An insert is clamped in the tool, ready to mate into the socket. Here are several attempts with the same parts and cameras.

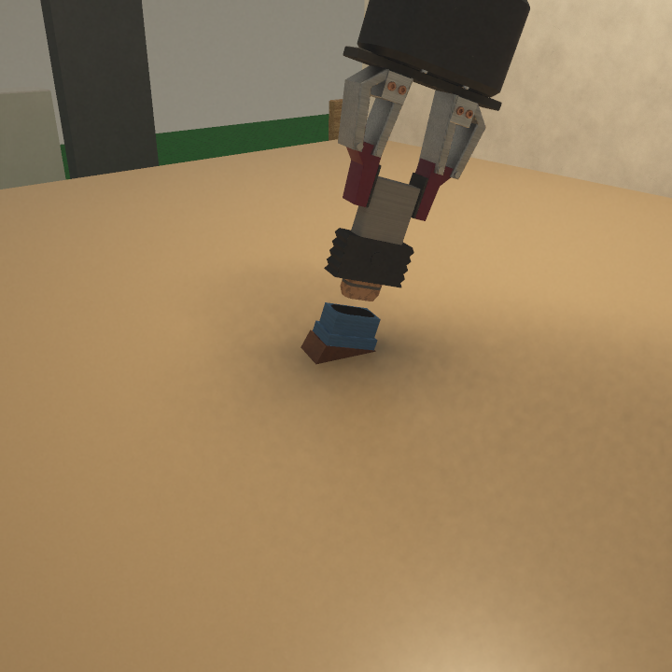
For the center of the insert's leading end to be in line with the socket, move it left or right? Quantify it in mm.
0.0 mm
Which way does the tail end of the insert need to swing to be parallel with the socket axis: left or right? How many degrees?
0°
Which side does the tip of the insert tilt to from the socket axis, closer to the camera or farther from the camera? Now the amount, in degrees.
0°
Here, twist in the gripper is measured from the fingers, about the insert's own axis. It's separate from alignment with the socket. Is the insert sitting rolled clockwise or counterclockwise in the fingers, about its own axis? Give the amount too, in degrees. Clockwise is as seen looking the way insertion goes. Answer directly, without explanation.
0°

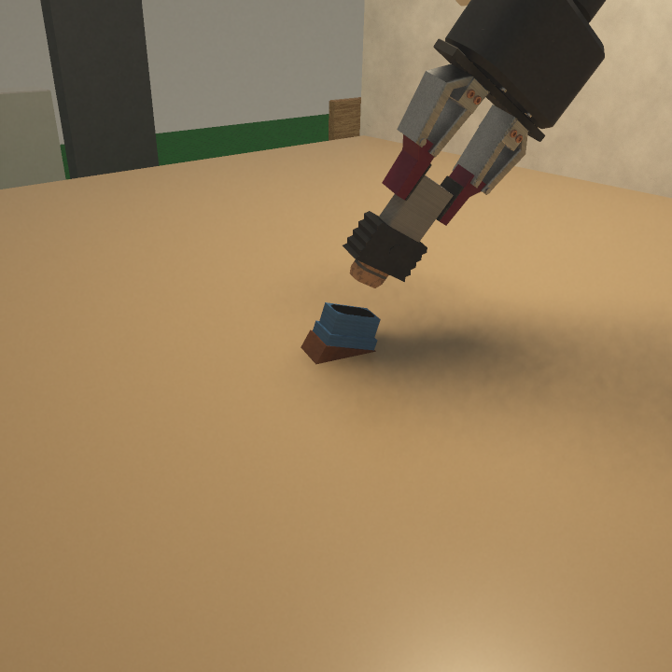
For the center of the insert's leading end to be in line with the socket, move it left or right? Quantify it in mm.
0.0 mm
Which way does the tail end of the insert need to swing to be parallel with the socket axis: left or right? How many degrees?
17° left
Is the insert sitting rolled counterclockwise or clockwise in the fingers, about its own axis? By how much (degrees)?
0°

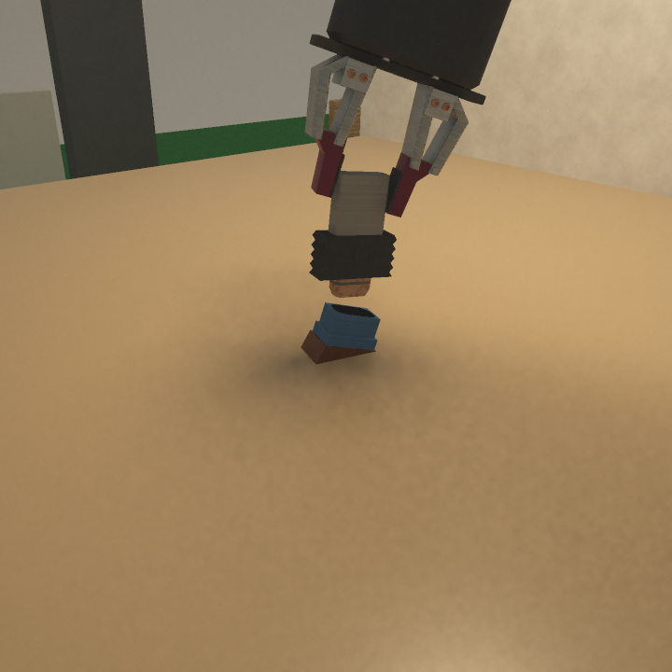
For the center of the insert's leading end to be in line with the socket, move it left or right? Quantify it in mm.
6.7 mm right
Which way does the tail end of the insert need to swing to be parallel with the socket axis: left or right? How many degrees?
11° right
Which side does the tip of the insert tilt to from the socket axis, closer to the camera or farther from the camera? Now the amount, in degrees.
4° farther
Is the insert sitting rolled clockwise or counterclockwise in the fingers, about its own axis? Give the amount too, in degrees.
13° counterclockwise

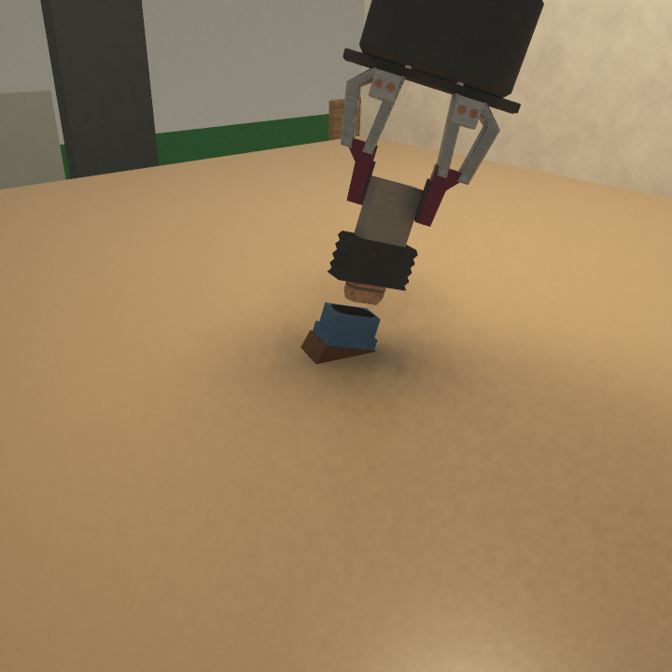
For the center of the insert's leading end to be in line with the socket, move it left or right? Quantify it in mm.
3.5 mm left
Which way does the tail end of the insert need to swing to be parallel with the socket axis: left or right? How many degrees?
1° right
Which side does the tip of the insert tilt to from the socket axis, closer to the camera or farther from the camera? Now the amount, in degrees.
1° closer
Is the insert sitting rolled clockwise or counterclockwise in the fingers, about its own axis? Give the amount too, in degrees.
31° counterclockwise

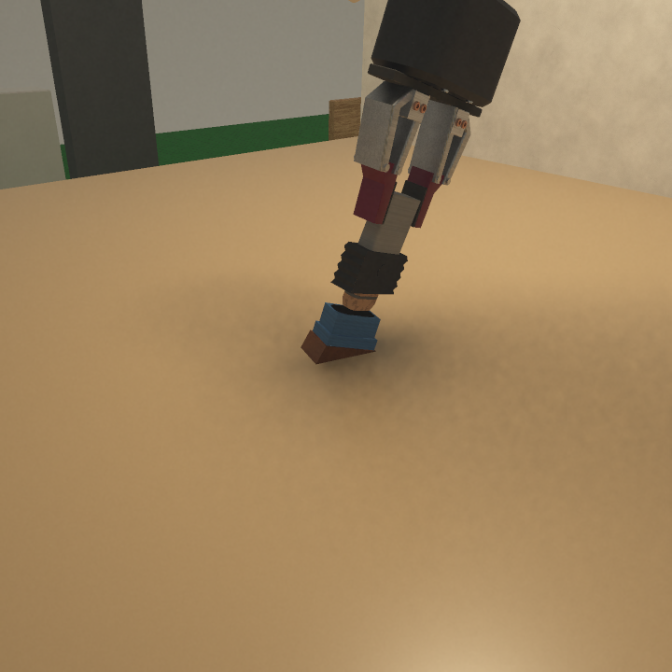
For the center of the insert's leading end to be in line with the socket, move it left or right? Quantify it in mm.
1.5 mm left
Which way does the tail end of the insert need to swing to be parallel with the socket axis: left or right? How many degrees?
3° left
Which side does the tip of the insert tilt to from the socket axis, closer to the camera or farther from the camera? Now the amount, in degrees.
2° closer
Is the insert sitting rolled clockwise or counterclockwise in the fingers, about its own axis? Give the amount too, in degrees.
0°

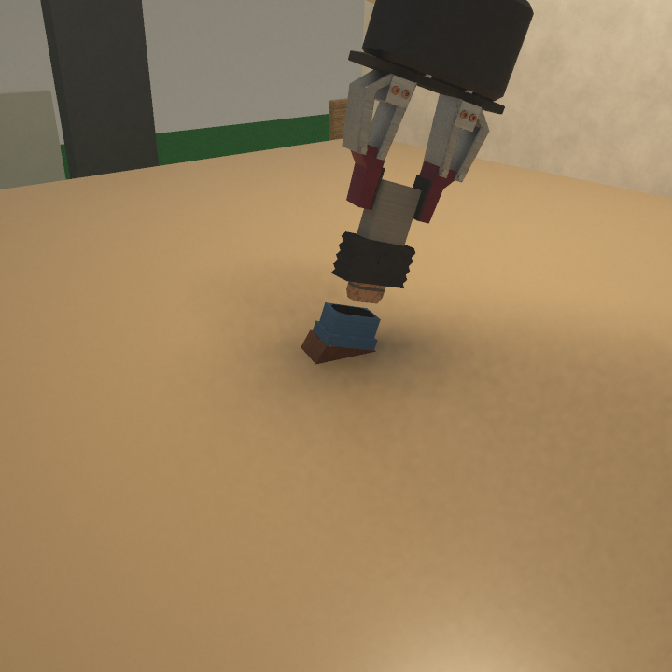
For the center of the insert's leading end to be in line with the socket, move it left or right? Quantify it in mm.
4.4 mm left
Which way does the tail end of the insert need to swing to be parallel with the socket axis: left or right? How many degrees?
1° right
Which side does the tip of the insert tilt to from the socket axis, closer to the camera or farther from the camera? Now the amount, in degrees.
3° closer
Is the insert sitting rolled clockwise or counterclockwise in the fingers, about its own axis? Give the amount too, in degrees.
10° counterclockwise

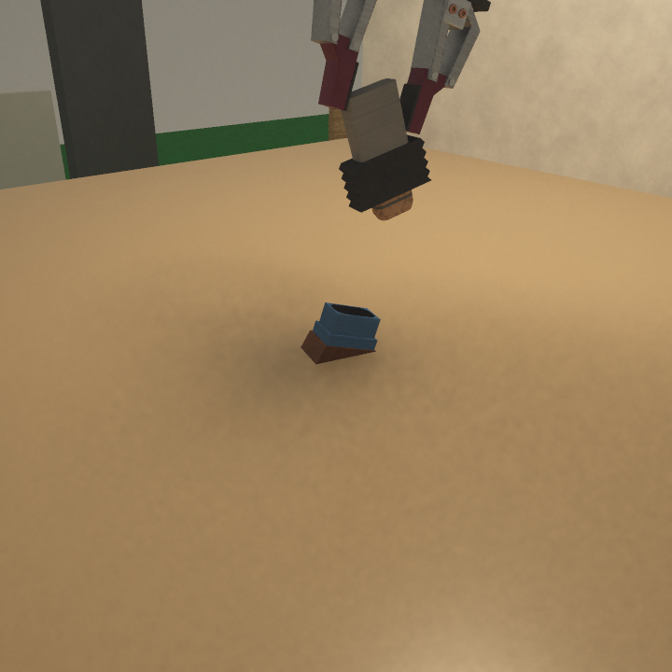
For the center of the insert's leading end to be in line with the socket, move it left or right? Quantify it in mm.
6.6 mm left
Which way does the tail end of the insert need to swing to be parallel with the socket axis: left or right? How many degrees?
29° right
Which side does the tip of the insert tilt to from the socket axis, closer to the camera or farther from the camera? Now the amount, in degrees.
19° farther
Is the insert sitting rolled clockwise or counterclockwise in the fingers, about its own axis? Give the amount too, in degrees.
1° clockwise

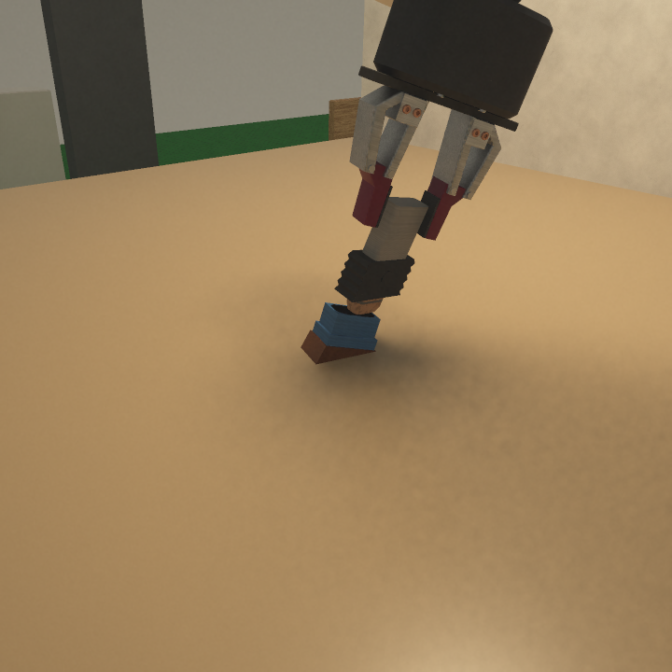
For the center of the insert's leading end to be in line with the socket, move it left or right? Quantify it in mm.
5.2 mm left
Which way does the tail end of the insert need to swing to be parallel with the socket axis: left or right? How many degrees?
5° left
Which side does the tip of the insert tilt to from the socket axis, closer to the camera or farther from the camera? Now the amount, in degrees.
8° farther
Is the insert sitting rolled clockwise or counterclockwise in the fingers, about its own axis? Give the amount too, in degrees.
22° counterclockwise
